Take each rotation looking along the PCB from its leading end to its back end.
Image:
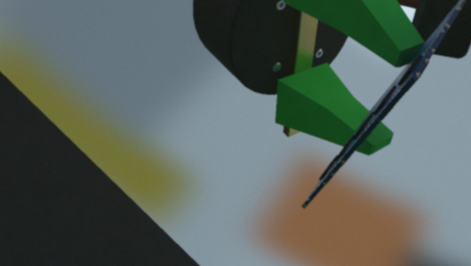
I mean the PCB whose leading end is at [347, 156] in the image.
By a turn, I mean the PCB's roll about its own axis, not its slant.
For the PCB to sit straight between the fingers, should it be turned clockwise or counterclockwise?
counterclockwise
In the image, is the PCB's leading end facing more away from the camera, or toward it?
toward
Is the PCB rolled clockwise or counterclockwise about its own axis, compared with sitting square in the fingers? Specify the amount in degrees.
clockwise, 19°
